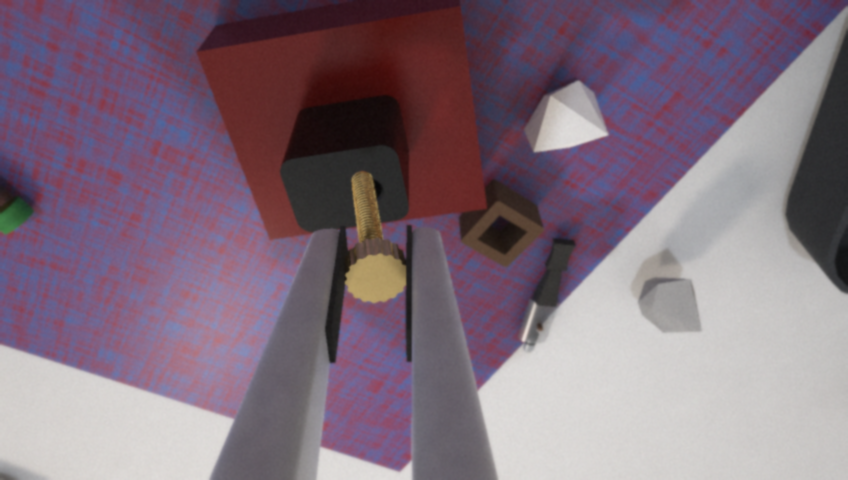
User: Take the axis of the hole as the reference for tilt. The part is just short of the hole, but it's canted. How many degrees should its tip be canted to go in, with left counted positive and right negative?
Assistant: -8.0°

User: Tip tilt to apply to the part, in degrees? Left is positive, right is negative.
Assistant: -8.0°

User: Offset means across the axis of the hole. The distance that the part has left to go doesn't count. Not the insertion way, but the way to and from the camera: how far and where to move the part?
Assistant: 8.3 mm farther from the camera

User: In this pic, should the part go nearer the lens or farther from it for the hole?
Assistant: Farther

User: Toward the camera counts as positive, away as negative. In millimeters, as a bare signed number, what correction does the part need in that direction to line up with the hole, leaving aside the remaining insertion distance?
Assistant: -8.3

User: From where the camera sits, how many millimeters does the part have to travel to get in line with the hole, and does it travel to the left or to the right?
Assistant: 1.8 mm, to the right

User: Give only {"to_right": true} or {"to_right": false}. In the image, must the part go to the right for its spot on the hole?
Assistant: {"to_right": true}

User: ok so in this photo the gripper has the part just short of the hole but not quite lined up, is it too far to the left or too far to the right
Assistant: too far to the left
